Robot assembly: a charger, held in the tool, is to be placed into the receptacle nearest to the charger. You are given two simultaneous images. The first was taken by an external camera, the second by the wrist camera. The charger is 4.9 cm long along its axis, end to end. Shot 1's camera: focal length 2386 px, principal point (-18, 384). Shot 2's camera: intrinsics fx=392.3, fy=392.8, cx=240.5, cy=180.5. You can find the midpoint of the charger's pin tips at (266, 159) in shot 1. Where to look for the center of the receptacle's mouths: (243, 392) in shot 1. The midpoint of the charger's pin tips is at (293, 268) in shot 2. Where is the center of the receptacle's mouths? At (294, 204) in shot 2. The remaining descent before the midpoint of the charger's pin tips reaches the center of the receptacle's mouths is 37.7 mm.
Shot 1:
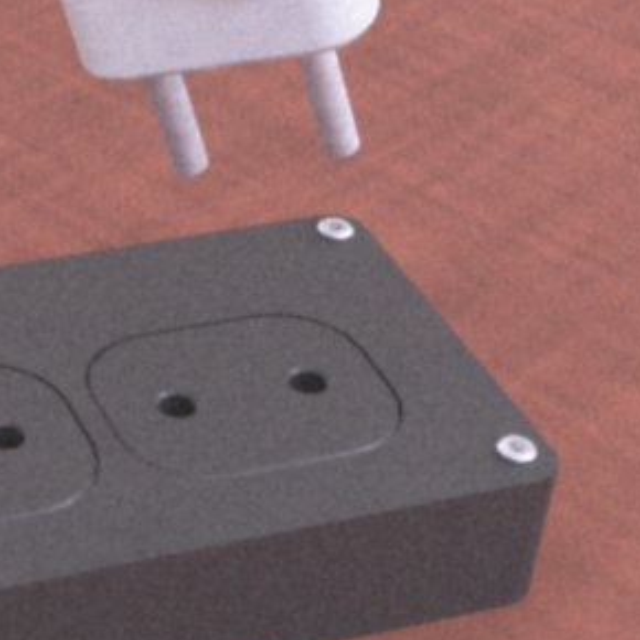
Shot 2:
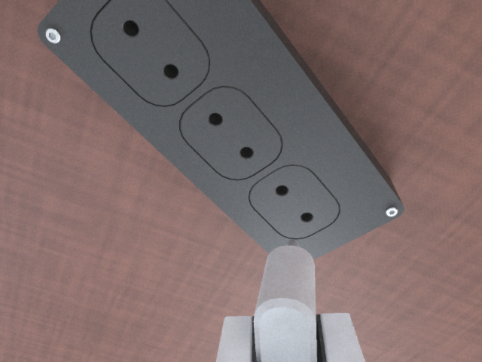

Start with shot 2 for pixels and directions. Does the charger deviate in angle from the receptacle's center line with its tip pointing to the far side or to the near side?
far side

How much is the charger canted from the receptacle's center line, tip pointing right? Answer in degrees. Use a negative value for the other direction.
5

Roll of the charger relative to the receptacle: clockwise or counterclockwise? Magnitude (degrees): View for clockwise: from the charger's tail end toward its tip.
34° clockwise

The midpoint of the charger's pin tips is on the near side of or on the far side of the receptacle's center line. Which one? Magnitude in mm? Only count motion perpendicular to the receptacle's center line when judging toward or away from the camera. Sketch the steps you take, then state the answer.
Shot 2: tip at (293, 268), receptacle at (294, 204)
Shot 1: tip at (266, 159), receptacle at (243, 392)
Let g be the gap along the axis, d the offset away from shot 2's camera, and s the offset to the right in shot 2
s ≈ -3.1 mm
In shot 2 it looks 22.9 mm out along the axis: 0.63 g + 0.78 d + 0.01 s = 22.9
In shot 1 it looks 28.6 mm out along the axis: 0.8 g - 0.02 d + 0.59 s = 28.6
Solving: g = 38.0 mm, d = -1.3 mm
Answer: 1.3 mm to the near side
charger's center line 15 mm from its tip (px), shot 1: (236, 57)
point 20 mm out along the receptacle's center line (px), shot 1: (260, 267)
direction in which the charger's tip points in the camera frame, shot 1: [0.31, 0.75, 0.58]
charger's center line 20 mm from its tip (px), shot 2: (291, 299)
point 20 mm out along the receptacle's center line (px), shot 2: (298, 235)
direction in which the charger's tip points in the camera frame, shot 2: [0.17, -0.27, 0.95]
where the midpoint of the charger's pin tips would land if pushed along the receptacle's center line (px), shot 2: (287, 203)
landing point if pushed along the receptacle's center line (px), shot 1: (233, 404)
